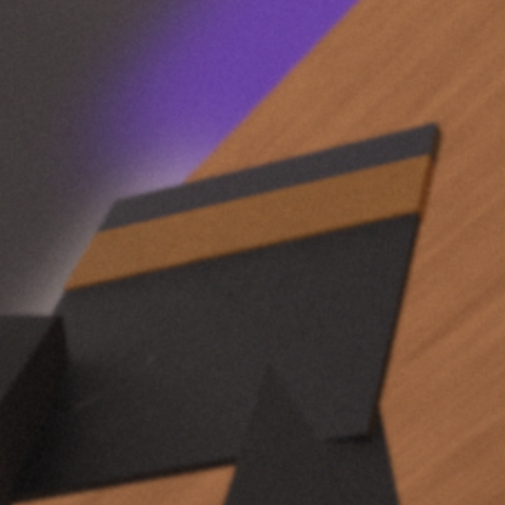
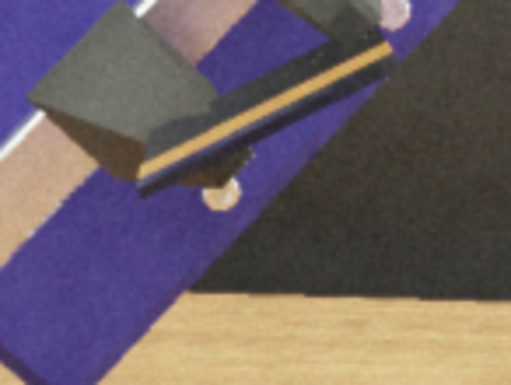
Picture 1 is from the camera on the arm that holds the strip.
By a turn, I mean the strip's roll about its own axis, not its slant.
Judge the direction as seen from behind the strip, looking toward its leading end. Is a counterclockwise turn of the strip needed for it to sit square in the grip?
no
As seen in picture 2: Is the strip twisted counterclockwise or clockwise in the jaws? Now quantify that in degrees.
clockwise, 19 degrees
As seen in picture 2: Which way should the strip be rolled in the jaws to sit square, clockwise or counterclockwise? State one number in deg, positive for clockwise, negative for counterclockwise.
-19
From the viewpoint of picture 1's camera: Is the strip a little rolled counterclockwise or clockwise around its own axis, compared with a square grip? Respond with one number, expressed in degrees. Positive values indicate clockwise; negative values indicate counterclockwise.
-19
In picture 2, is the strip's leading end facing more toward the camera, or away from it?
toward
